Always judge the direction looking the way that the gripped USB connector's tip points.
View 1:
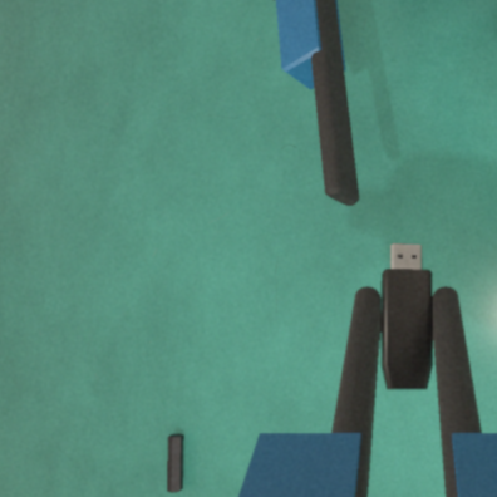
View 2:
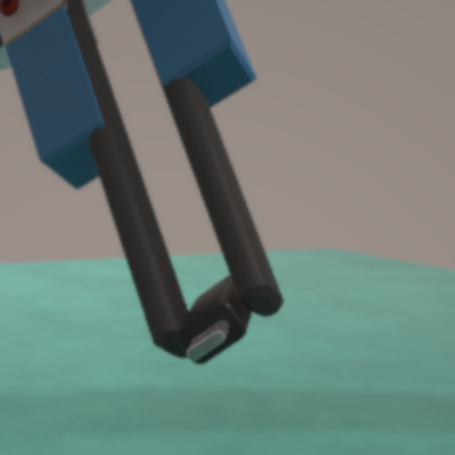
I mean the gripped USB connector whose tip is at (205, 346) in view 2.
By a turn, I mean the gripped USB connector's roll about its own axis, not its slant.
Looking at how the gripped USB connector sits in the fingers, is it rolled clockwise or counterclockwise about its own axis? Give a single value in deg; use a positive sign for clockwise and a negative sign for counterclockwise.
7.6
